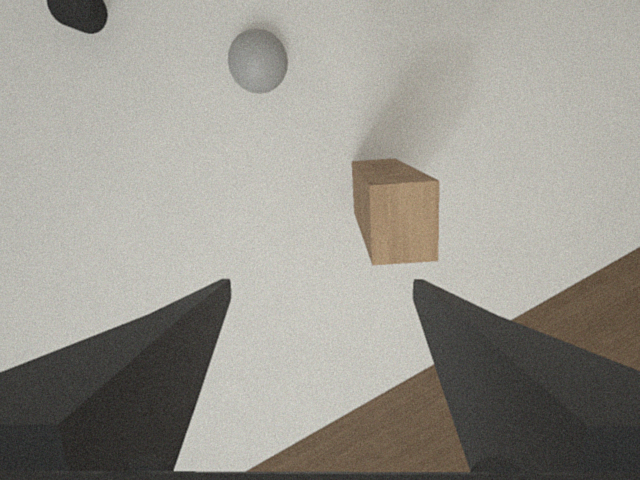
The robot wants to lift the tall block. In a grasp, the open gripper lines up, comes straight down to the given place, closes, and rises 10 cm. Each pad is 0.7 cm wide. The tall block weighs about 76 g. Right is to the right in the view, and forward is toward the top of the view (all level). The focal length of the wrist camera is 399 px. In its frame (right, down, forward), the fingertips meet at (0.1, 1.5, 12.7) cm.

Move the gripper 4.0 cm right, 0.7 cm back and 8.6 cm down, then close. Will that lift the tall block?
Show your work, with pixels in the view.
Open fingertips: (341, 235) and (451, 235)
Their height above the table: 8.1 cm
Way in: clear.
The fingers overlap it by 2.9 cm from their tips.
Width at the pads: 3.1 cm
Once gripped, the pads press on it head-on.
Weight: about 76 g
Center of mass: (385, 200), 1.3 cm horizontally from the middle of where it's gripped
The pads can hold that.
Answer: Yes.
